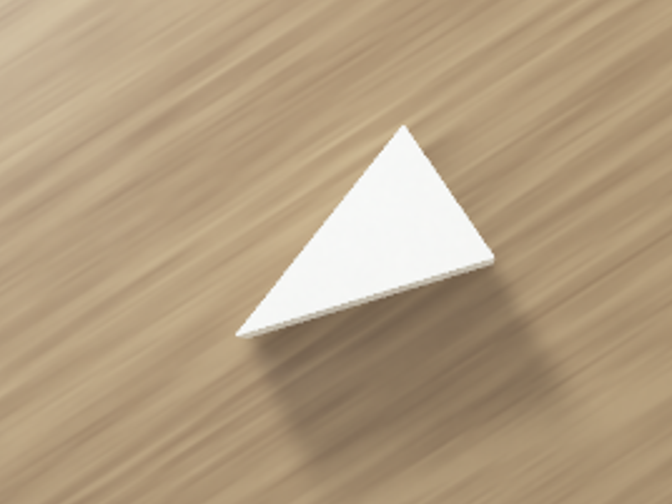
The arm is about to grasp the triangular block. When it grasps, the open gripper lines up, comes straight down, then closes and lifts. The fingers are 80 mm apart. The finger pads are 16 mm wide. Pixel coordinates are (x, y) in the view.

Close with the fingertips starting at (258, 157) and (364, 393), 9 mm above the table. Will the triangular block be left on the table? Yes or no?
No
